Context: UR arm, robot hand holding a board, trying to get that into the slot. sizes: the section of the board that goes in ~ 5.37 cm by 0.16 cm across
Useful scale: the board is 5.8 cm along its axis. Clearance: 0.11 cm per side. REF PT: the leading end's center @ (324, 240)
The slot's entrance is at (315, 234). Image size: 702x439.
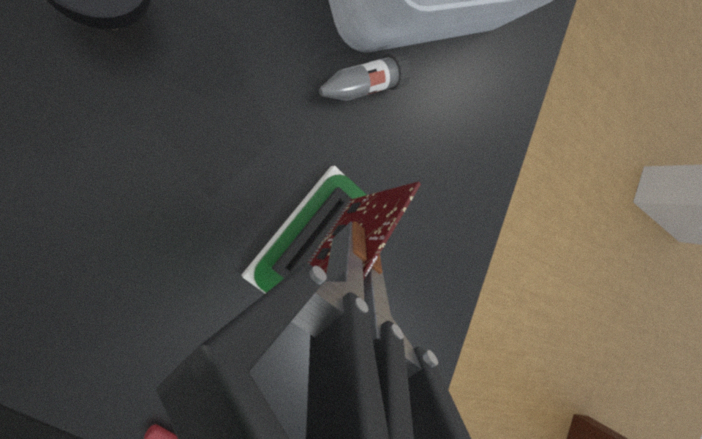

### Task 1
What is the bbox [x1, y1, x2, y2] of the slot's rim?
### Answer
[285, 198, 344, 271]

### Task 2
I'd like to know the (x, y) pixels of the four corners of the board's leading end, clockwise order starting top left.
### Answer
(349, 200), (351, 202), (296, 283), (294, 282)

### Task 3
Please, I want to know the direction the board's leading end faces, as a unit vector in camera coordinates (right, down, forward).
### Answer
[-0.47, 0.07, 0.88]

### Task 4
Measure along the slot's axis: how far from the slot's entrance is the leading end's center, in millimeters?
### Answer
38.4 mm

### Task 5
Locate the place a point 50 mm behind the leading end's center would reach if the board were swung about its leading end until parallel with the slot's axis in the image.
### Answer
(363, 250)

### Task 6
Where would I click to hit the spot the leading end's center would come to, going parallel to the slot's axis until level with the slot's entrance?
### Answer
(305, 235)

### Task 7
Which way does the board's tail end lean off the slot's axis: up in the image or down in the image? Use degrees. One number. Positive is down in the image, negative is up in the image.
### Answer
-6.5

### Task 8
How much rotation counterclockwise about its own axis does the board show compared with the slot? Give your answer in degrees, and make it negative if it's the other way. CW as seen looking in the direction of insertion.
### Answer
1.5

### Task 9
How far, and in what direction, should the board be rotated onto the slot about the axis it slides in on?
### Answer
1.5 degrees clockwise

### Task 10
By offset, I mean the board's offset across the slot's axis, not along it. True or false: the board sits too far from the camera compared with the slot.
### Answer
False

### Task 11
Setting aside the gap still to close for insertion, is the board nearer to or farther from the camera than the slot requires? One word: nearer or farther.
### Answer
nearer

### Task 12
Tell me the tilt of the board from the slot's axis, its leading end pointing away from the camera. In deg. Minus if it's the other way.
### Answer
-4.5

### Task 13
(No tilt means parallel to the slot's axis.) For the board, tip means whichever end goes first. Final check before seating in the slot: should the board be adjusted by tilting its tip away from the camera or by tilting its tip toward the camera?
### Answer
It should be adjusted by tilting its tip 4.5° away from the camera.
